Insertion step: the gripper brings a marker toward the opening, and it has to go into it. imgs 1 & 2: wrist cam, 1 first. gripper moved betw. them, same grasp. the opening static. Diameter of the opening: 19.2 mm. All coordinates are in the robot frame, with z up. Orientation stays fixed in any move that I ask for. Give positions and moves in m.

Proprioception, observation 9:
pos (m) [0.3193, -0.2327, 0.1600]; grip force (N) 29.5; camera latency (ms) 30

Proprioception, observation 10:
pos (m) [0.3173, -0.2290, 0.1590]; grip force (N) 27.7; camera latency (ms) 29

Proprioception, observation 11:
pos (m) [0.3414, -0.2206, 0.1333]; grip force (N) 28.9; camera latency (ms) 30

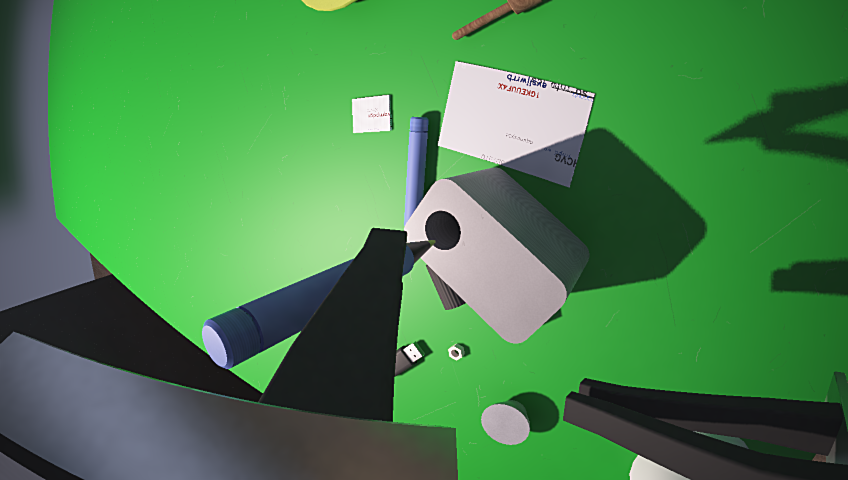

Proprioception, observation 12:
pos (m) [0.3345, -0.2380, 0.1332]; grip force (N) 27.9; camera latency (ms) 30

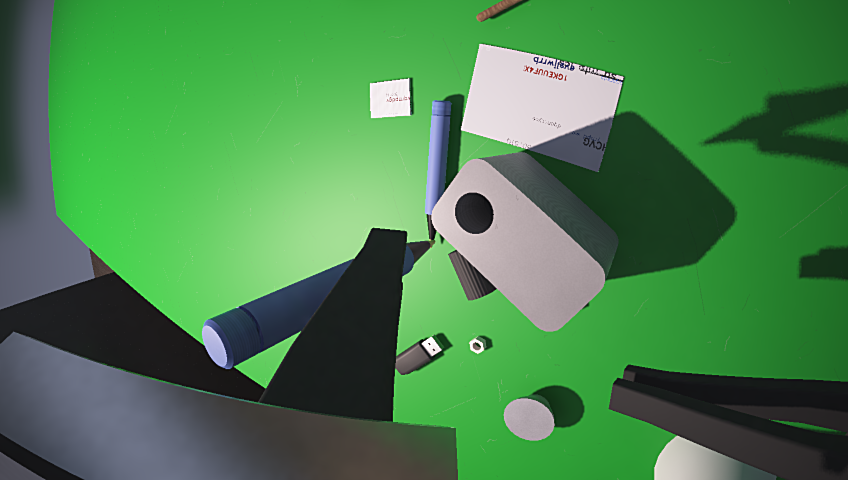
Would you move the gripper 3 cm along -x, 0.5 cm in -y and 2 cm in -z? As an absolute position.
[0.3045, -0.2430, 0.1132]
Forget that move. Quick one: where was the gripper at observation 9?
[0.3193, -0.2327, 0.1600]
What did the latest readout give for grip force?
27.9 N
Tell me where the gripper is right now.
[0.3345, -0.2380, 0.1332]
